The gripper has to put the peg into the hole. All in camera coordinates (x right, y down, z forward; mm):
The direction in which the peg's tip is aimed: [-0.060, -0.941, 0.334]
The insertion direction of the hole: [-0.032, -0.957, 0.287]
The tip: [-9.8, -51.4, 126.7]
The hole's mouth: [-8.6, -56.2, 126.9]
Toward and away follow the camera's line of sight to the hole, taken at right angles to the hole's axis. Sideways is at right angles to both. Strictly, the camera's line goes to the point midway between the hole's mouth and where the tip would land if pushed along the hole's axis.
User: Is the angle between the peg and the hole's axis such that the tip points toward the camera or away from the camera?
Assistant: away
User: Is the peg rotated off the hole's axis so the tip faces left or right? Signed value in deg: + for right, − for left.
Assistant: -1
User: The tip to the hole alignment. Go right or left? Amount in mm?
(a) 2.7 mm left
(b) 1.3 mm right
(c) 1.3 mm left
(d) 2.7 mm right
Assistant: b
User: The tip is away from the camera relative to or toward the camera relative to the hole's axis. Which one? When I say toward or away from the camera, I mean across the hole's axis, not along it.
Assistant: away
